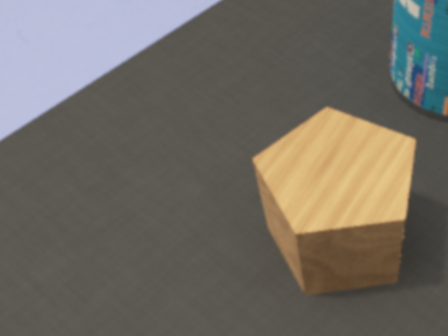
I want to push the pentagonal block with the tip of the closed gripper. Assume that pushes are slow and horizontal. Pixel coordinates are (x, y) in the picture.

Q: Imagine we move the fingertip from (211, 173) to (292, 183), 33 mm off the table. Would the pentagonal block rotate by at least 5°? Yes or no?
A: No
